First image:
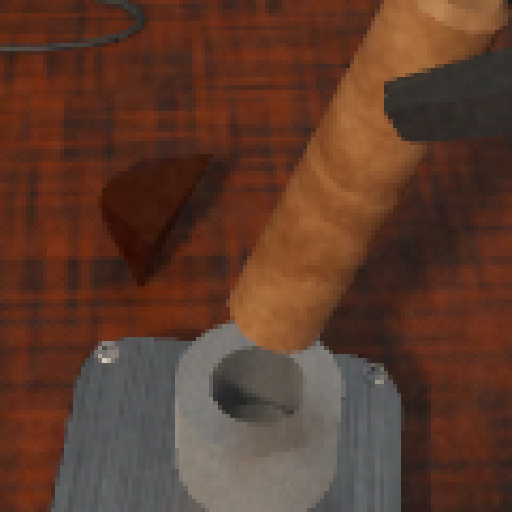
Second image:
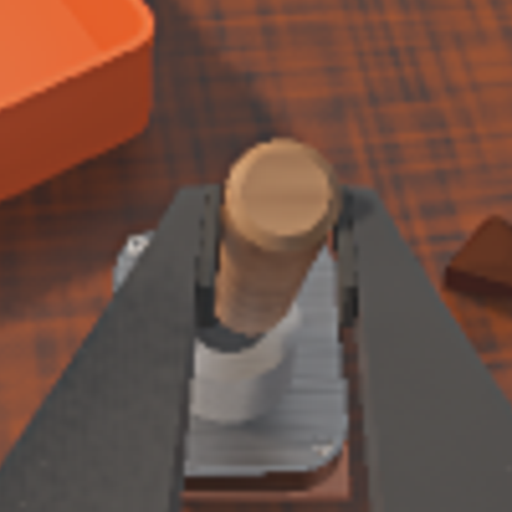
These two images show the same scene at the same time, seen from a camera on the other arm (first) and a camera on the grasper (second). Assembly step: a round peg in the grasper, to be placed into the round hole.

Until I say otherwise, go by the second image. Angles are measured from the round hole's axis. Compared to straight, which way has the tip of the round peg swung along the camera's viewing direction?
Away from the camera
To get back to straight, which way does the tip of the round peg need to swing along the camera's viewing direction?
Toward the camera
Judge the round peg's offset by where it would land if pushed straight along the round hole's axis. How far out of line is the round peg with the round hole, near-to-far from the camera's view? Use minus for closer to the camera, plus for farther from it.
-2 mm
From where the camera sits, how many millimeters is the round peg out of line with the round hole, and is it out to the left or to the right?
4 mm, to the right
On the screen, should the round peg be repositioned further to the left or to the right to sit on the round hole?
It should be repositioned further to the left.
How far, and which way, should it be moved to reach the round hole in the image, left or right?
4 mm left
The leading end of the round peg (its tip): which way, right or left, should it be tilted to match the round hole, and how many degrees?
Right, 3°
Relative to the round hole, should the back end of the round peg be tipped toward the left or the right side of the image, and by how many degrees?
Toward the left side, 3 degrees
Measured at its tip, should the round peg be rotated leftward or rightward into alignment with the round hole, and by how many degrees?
Rightward, 3°
